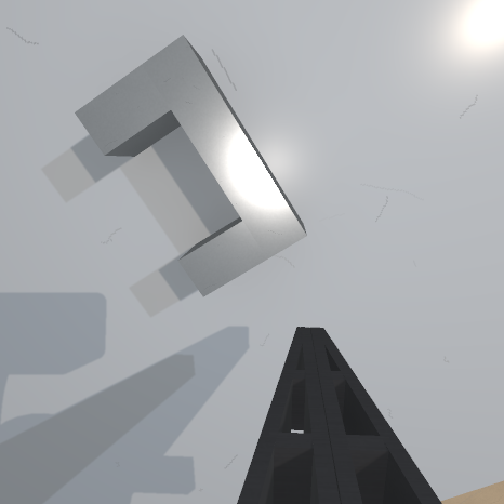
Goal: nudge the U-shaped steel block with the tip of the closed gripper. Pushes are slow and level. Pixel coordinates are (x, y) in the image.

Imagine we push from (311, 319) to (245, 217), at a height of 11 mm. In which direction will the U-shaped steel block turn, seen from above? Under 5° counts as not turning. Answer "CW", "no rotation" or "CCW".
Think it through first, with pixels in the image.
In the image, it goes mostly up.
The center of mass is at (212, 168).
The push's line passes through the center of mass.
Pushing up, through the center of mass, slides it with almost no turn.
Answer: no rotation
